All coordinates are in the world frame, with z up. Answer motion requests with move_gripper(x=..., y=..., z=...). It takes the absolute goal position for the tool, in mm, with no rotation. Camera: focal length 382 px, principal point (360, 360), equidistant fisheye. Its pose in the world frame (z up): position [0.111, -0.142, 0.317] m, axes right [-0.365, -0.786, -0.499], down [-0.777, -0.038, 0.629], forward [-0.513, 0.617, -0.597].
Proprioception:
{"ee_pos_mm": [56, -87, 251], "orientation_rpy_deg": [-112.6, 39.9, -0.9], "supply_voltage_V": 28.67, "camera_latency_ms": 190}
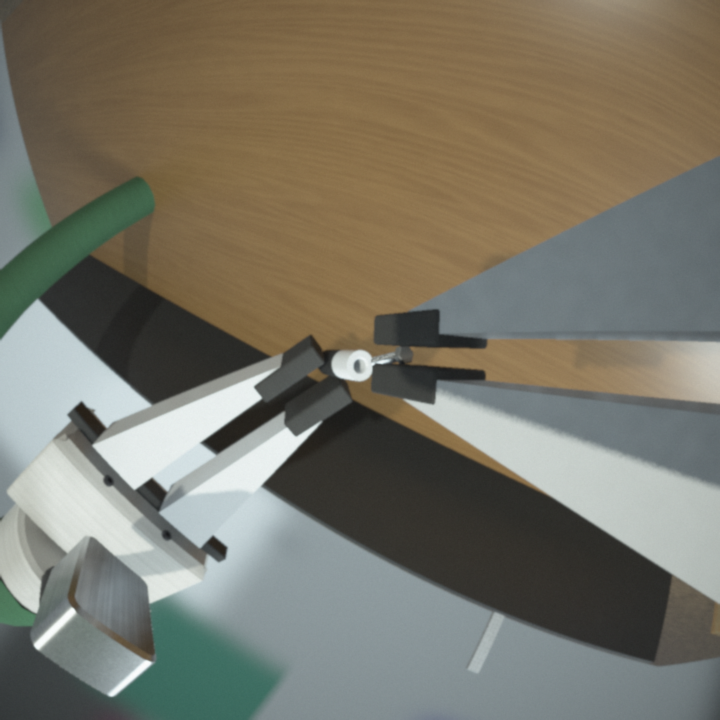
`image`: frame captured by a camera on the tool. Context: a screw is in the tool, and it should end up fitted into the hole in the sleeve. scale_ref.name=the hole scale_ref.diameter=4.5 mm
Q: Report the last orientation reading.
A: [-112.6, 39.9, -0.9]

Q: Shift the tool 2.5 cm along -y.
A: move_gripper(x=56, y=-112, z=251)

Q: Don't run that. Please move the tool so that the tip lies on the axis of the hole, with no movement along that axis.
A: move_gripper(x=55, y=-87, z=252)
